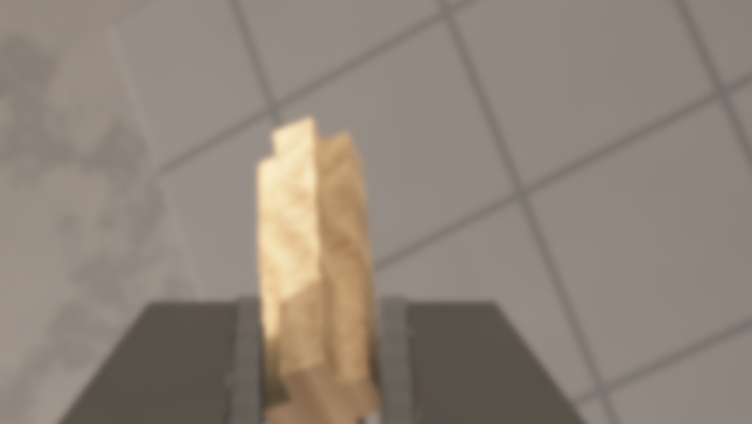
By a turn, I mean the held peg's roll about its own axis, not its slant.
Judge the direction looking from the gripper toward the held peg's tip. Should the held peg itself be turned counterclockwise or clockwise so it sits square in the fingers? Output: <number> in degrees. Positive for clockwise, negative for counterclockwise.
+22

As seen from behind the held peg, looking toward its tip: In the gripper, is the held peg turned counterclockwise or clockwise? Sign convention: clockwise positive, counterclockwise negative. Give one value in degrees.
-22

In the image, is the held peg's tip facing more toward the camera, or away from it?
away

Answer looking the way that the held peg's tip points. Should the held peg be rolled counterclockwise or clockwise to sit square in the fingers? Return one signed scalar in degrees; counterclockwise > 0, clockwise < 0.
-22
